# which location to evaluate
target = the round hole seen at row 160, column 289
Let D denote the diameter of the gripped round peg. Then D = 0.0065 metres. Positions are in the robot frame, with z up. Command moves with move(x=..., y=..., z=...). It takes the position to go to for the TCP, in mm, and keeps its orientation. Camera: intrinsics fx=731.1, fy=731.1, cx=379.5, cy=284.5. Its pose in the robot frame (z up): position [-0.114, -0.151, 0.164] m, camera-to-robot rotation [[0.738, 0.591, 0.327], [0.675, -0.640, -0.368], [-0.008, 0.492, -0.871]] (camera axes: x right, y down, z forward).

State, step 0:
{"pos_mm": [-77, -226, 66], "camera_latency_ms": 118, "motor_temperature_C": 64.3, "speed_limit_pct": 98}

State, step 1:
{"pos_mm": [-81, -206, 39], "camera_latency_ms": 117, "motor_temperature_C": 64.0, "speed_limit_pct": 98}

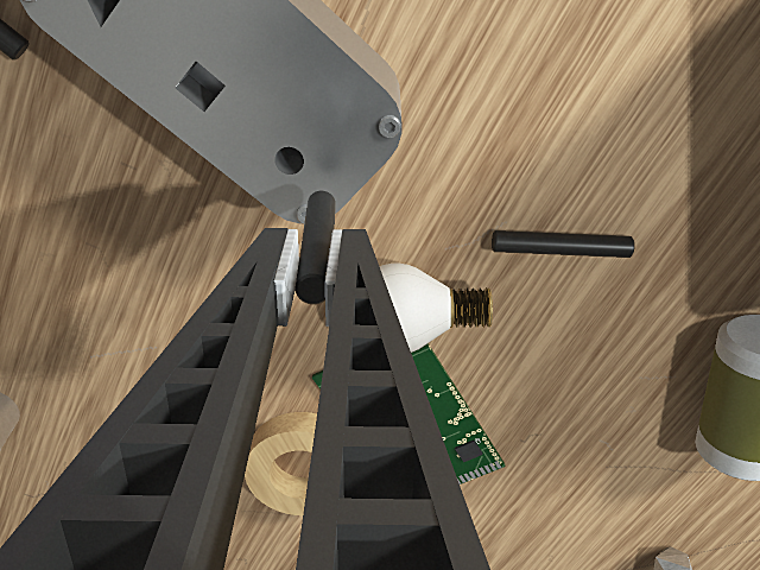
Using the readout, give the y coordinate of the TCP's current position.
-206

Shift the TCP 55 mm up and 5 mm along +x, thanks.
move(x=-76, y=-206, z=94)

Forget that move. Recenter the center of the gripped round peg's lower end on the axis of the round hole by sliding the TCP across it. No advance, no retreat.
move(x=-91, y=-208, z=39)
